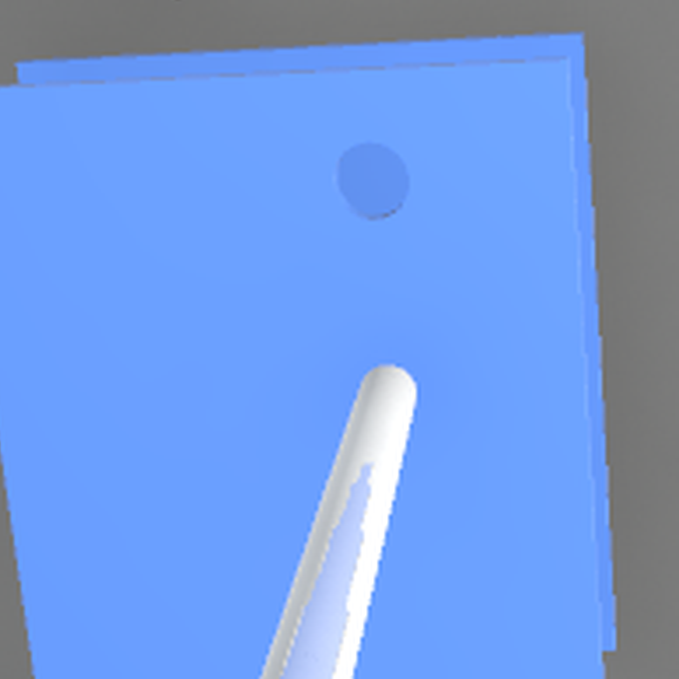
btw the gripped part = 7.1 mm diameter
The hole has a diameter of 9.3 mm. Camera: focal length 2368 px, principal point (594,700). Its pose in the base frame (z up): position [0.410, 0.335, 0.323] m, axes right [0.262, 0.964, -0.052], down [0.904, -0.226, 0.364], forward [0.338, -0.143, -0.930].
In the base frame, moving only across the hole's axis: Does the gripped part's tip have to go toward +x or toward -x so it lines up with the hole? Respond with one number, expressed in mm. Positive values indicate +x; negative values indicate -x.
-25.6

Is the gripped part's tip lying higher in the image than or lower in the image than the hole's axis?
lower

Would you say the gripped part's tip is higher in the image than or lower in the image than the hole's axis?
lower

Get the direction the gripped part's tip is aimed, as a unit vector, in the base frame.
[0.01, -0.08, -1.00]

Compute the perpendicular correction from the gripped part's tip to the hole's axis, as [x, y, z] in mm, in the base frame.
[-25.6, 5.7, 0.0]

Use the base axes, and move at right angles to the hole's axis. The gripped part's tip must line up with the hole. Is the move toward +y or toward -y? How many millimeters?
5.7 mm +y

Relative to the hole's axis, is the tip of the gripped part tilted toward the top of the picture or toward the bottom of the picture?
down

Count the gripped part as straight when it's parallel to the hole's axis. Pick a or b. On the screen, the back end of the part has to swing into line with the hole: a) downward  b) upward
a

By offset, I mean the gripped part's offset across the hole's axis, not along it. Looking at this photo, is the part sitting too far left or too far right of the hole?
It's sitting too far right.

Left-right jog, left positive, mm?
1.3 mm

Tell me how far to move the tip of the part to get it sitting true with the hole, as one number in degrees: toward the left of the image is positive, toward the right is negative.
-4.2°

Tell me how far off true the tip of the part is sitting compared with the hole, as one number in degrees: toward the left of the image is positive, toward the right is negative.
4.2°

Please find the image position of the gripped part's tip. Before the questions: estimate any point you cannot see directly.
(388,393)

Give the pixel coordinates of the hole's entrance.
(371,181)

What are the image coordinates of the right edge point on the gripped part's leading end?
(416,393)

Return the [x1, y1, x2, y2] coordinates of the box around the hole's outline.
[333, 142, 409, 219]

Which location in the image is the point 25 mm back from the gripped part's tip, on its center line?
(374,439)

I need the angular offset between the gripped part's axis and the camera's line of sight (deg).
12.8

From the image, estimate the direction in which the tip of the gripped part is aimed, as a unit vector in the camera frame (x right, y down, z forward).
[-0.02, -0.34, 0.94]

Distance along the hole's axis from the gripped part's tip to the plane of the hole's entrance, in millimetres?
Unclear from nearly end-on: about 0 to 6 mm. A look from the side would settle it.

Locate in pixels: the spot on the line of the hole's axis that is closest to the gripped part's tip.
(370,181)

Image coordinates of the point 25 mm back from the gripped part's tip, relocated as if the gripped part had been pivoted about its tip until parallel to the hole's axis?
(359,445)

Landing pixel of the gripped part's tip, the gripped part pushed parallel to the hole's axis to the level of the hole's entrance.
(388,392)
